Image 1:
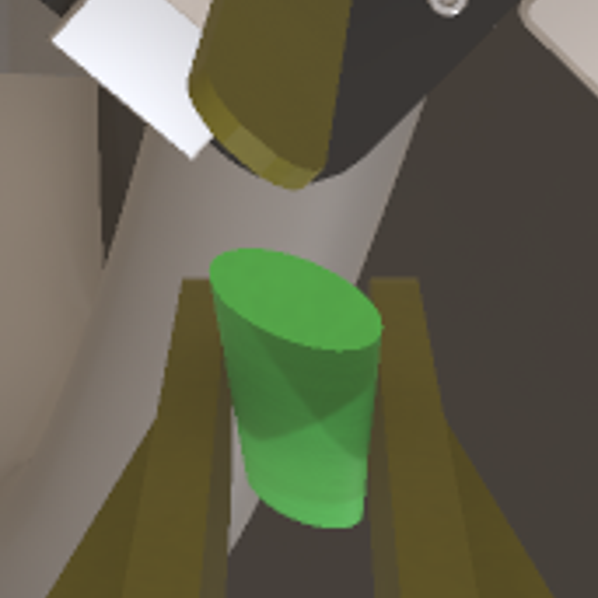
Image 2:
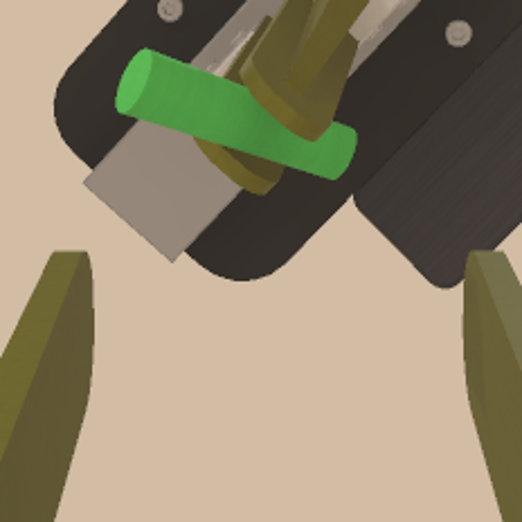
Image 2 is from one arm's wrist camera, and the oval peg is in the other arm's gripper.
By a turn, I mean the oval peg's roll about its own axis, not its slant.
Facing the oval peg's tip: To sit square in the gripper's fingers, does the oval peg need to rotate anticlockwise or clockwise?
Clockwise
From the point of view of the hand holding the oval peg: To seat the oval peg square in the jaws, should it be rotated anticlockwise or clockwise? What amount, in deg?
Anticlockwise, 23°
